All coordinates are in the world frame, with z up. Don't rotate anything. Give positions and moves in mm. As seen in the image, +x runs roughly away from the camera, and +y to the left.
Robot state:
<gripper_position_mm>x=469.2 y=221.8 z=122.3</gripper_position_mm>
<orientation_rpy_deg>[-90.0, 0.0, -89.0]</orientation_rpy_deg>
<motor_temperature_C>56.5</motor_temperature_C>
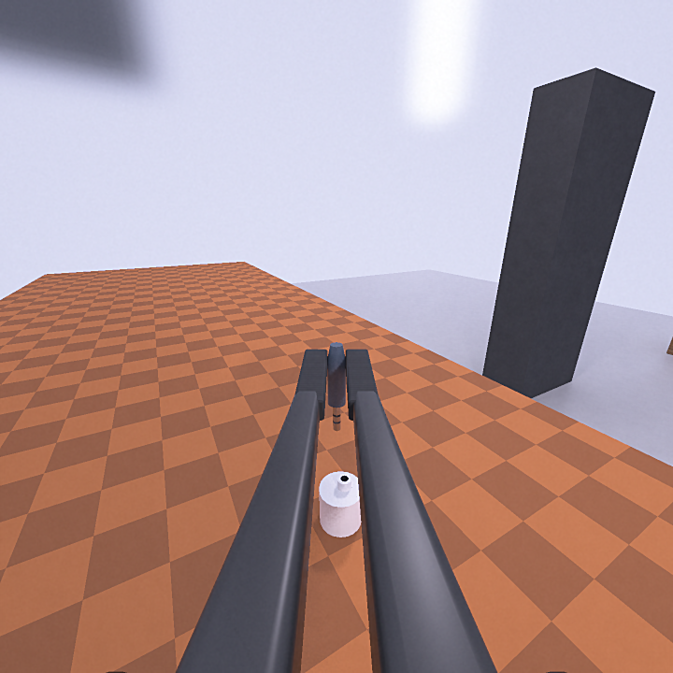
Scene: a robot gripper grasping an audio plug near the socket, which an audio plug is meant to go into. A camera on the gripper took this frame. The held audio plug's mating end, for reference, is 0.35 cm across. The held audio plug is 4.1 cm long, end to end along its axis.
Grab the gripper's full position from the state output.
x=469.2 y=221.8 z=122.3
